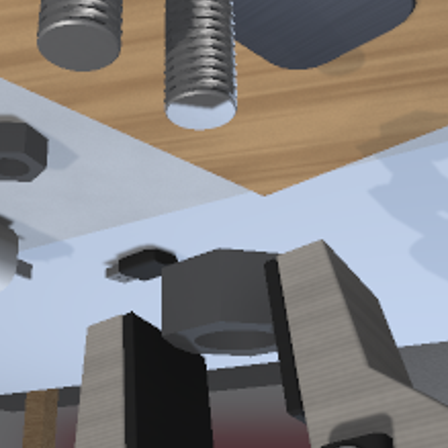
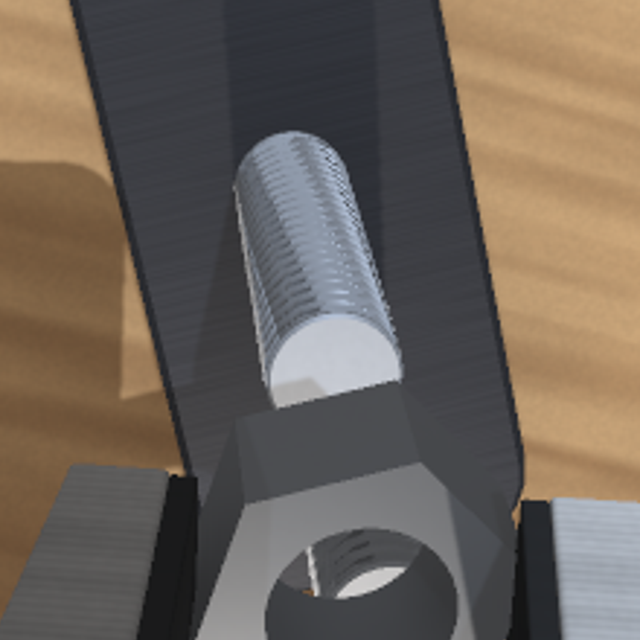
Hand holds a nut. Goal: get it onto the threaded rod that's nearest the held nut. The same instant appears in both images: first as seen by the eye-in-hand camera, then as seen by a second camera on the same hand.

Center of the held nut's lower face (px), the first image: (234, 272)
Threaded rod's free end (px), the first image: (200, 112)
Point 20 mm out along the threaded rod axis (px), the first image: (203, 228)
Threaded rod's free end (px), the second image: (335, 377)
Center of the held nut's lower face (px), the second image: (342, 519)
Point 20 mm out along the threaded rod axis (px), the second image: (367, 519)
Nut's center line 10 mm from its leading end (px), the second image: (361, 613)
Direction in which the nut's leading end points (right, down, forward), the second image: [-0.13, -0.23, 0.96]
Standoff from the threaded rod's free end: 26 mm
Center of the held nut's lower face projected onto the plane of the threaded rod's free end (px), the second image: (303, 331)
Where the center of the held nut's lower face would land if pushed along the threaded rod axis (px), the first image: (229, 119)
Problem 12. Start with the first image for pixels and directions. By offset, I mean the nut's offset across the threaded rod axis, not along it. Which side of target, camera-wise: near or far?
Far.
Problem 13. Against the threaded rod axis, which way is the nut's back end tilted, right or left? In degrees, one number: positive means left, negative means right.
0
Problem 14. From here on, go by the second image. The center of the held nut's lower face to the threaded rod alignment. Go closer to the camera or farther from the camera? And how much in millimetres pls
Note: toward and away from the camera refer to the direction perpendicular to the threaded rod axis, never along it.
Farther, 5 mm
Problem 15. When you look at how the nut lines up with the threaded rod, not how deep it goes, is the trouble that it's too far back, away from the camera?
No
